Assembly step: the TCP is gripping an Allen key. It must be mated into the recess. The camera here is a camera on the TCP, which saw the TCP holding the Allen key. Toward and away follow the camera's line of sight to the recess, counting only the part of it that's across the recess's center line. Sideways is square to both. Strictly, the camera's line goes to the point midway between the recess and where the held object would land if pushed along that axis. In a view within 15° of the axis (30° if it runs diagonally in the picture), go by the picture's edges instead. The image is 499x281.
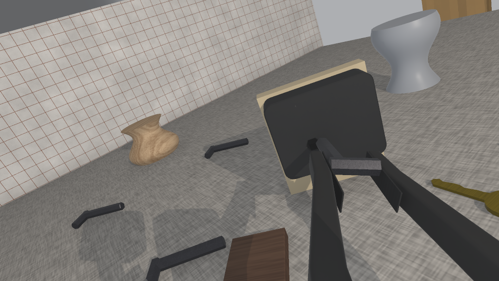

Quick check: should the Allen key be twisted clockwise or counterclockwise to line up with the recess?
counterclockwise

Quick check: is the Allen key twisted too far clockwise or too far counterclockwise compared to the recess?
clockwise

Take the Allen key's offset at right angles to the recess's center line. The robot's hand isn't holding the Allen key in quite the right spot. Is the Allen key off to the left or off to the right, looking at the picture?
It's off to the right.

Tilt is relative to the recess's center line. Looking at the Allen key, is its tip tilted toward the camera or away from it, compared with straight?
away

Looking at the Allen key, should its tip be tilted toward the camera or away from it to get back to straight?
toward
